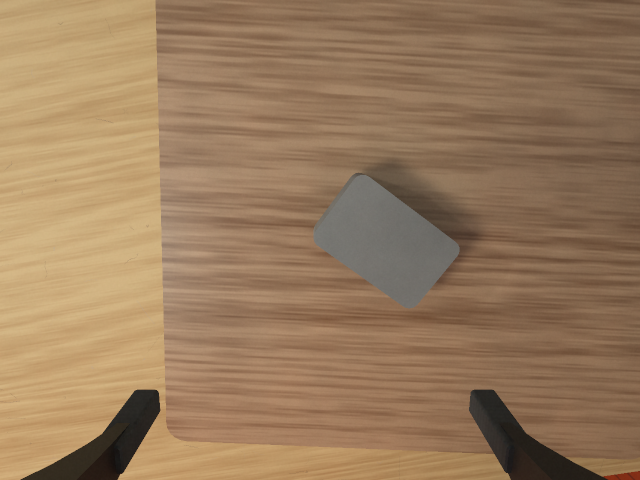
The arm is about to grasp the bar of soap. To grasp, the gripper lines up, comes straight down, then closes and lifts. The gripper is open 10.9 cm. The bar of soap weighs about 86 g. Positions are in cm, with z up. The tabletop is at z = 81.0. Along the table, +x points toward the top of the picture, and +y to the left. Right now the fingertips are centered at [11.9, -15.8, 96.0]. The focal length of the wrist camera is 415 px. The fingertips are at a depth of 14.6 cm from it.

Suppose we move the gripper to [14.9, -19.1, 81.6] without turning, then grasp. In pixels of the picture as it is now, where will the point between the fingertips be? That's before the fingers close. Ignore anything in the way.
[363, 234]

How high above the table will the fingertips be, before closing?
0.6 cm

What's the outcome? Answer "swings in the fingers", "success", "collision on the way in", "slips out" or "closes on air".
collision on the way in

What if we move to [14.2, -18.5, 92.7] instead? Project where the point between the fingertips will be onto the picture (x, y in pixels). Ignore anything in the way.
[377, 303]

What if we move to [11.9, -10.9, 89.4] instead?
[217, 324]

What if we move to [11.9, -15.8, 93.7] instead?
[315, 366]
